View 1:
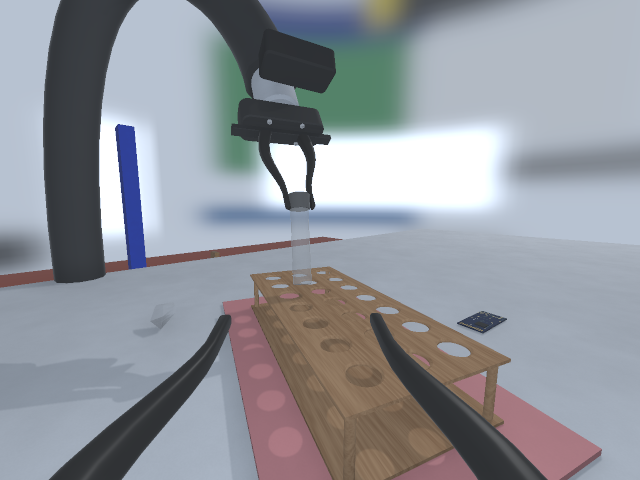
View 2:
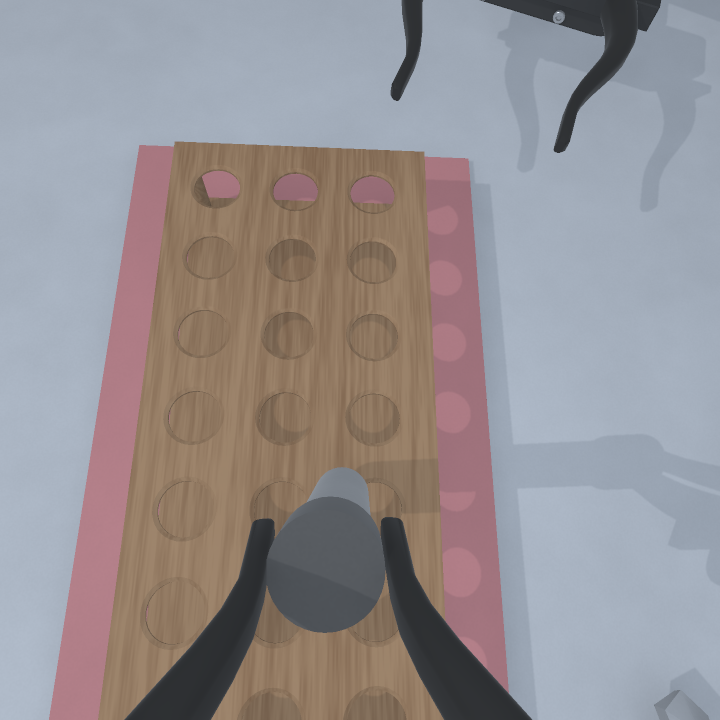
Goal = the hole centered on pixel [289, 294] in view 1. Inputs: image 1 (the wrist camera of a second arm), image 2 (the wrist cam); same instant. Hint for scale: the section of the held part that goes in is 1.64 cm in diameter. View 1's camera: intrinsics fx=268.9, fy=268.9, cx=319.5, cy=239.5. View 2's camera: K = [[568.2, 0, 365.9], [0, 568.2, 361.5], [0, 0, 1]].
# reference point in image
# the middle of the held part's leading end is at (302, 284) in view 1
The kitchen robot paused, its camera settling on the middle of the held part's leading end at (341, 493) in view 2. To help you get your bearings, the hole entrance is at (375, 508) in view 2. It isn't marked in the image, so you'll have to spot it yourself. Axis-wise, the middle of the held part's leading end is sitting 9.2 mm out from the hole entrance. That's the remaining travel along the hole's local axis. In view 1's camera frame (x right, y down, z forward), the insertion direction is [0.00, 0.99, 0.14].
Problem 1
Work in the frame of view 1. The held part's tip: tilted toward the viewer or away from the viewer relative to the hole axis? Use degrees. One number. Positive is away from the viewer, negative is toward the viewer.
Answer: -15
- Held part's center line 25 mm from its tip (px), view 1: (301, 256)
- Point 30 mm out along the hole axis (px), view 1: (288, 261)
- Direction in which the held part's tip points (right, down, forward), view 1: [0.05, 0.99, -0.12]
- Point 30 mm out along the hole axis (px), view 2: (384, 499)
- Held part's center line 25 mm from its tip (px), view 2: (338, 508)
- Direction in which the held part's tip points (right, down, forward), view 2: [-0.01, 0.08, 1.00]
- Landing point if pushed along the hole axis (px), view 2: (341, 496)
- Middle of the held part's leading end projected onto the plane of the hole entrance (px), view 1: (302, 294)
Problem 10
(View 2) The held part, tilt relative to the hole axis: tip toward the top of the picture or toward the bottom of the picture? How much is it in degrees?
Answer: Up, 15 deg
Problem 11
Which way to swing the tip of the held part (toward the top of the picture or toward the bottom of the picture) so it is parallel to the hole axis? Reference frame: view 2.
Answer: Down
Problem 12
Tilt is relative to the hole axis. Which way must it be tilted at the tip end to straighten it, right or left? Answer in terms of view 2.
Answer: left
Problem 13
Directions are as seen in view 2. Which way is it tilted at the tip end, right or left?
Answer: right
